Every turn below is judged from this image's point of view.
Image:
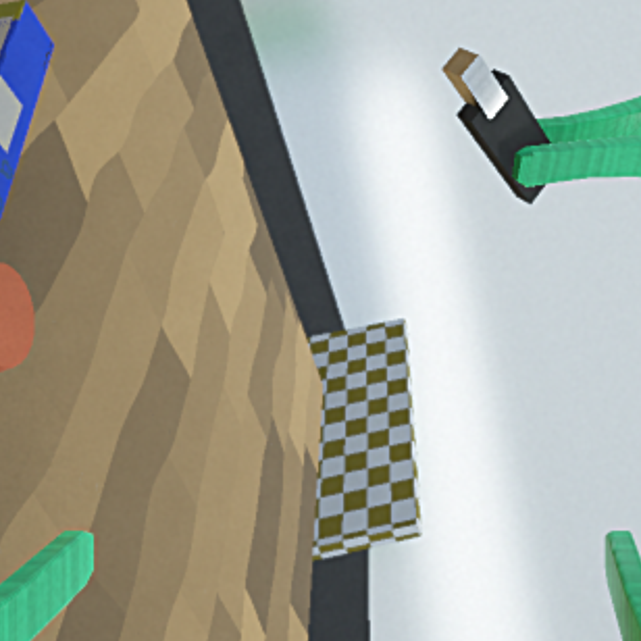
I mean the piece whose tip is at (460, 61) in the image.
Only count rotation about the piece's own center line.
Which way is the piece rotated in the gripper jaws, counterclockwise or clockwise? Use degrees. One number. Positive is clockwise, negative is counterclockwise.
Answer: -17
